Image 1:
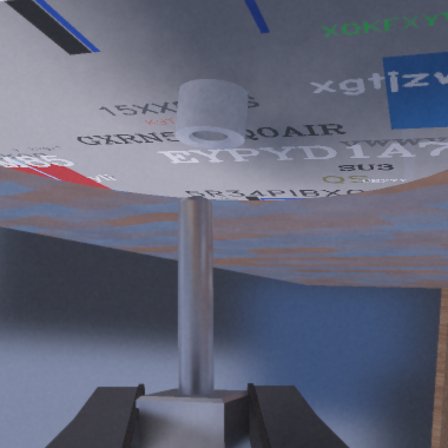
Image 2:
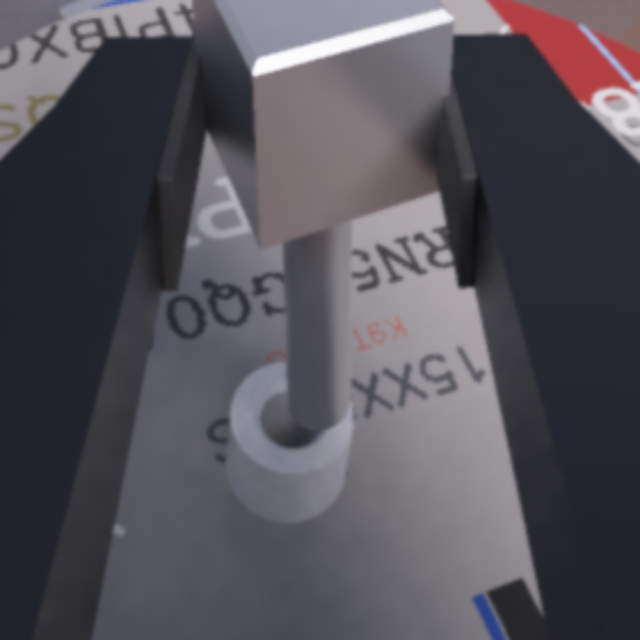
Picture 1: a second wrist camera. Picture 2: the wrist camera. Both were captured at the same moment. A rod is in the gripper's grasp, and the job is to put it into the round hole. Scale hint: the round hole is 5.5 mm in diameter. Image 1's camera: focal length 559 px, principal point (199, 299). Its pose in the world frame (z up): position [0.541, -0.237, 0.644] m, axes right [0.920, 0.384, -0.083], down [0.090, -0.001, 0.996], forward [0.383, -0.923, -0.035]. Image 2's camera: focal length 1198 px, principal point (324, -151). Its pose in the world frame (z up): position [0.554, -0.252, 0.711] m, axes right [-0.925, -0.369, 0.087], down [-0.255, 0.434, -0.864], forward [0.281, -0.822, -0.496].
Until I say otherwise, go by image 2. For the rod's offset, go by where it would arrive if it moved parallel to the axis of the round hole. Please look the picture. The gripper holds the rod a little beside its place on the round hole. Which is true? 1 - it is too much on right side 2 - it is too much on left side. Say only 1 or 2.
1
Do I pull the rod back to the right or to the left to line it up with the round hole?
left
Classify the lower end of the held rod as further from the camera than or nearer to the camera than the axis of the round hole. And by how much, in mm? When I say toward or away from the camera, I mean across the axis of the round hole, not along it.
Nearer, 6.6 mm
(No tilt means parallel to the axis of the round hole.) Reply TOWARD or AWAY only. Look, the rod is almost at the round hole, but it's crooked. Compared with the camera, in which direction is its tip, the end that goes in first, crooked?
AWAY
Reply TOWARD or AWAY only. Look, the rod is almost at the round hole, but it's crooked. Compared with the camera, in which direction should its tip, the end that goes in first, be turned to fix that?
TOWARD
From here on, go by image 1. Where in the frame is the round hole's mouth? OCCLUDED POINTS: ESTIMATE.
(209, 138)
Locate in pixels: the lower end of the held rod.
(195, 199)
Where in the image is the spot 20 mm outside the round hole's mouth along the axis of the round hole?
(199, 268)
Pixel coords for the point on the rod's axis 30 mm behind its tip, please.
(196, 416)
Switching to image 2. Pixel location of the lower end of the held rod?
(318, 405)
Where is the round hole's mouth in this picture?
(291, 415)
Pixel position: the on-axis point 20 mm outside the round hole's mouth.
(310, 254)
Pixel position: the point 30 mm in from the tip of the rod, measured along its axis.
(316, 122)
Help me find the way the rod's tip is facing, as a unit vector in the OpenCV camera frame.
[0.00, 0.85, 0.53]
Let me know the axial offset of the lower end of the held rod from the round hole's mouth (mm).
11.1 mm
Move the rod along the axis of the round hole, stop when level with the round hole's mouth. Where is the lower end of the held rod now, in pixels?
(307, 491)
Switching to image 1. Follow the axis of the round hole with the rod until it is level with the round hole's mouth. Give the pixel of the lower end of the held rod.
(201, 122)
